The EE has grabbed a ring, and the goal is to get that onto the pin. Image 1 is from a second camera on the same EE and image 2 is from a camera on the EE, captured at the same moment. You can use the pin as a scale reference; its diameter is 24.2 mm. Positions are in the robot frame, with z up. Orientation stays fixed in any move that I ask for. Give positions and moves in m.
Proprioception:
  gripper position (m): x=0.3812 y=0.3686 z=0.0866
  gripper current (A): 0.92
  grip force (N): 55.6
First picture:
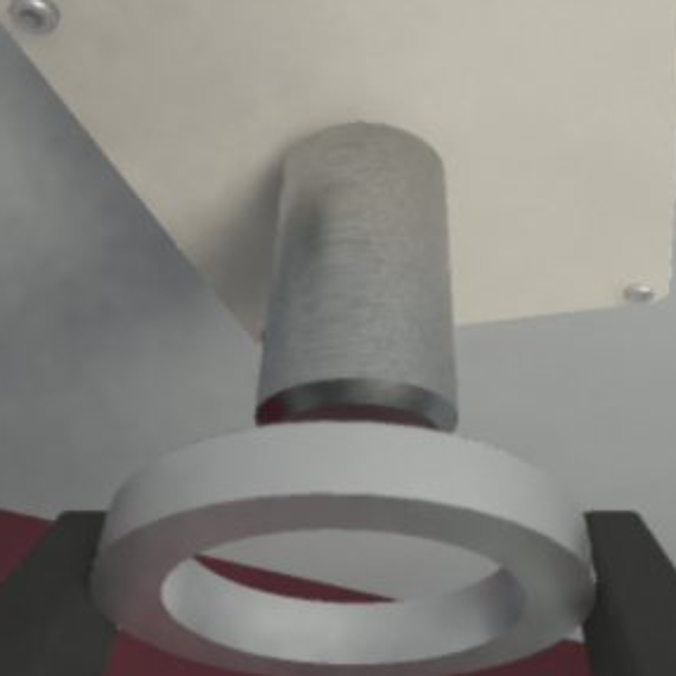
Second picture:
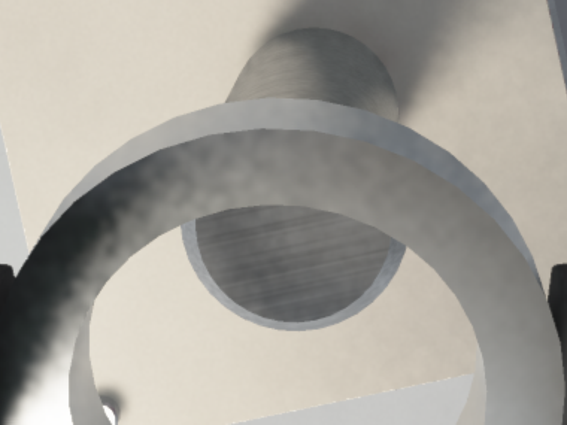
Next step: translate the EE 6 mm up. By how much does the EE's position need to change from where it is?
x=0.0000 y=0.0000 z=0.0060
